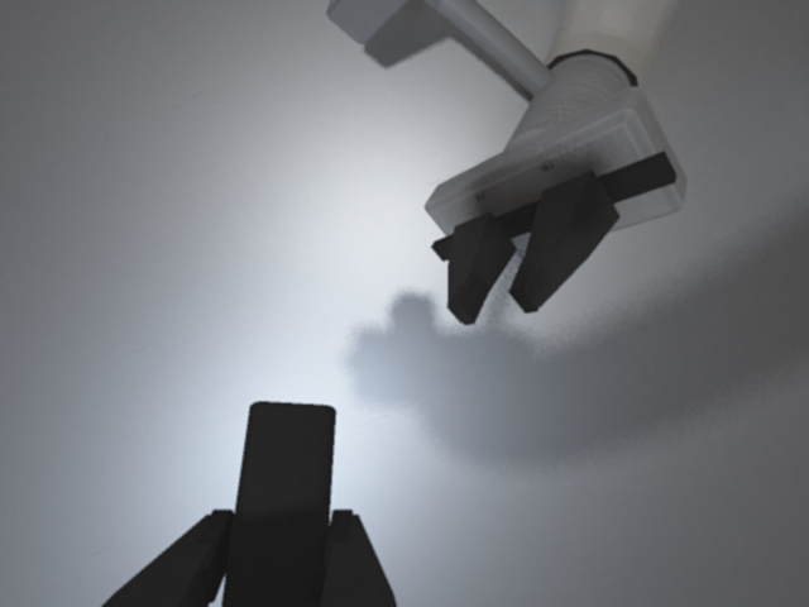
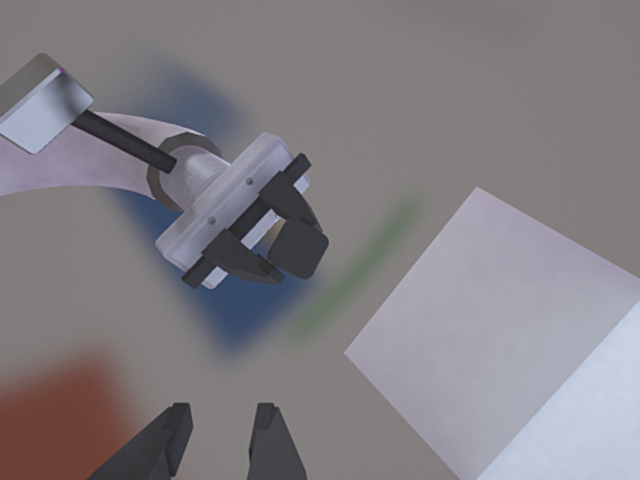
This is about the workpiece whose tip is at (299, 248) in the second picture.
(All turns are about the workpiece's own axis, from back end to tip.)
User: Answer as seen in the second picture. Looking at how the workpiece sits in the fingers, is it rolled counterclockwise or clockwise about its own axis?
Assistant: counterclockwise
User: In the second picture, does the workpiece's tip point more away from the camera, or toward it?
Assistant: toward
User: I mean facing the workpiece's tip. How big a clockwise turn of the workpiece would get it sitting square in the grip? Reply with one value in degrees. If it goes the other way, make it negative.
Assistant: 13
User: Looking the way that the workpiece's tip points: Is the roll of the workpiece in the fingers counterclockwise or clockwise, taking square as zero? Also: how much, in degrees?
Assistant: 13° clockwise
